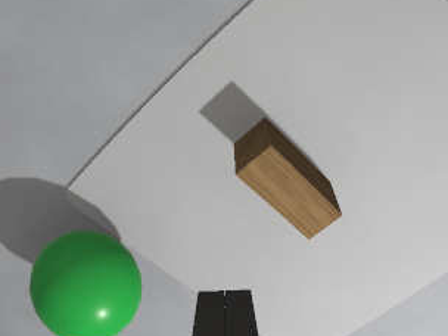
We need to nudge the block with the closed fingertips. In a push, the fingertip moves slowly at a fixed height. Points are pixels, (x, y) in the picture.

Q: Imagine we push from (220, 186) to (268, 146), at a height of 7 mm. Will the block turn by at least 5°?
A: Yes
